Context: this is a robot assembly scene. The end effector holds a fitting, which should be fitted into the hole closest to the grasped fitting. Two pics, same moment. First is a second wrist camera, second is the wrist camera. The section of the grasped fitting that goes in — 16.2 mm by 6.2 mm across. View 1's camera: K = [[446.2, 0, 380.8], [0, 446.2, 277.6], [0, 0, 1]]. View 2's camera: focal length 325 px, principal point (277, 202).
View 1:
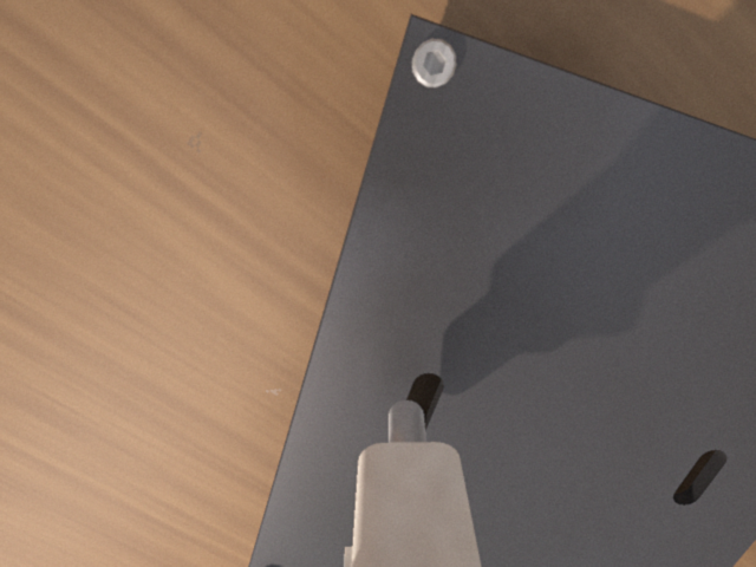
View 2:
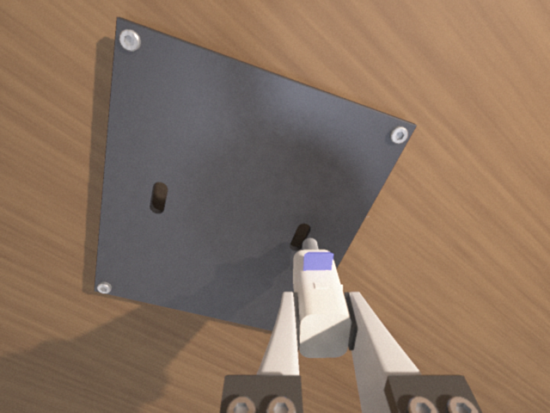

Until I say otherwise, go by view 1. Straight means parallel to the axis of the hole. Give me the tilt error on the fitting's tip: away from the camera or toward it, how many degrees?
Toward the camera, 3°
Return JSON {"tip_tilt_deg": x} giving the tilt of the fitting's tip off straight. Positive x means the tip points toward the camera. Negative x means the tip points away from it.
{"tip_tilt_deg": 3}
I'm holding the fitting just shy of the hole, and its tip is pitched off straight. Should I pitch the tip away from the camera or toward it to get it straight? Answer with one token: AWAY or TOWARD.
AWAY
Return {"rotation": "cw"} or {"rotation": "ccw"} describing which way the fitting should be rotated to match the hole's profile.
{"rotation": "cw"}
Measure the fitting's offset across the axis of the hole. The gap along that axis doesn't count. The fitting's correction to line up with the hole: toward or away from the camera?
Away
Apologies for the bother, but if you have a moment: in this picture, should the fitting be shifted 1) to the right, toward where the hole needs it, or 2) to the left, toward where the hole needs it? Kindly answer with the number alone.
1
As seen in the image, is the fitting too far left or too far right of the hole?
Too far left
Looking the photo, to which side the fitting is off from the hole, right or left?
Left
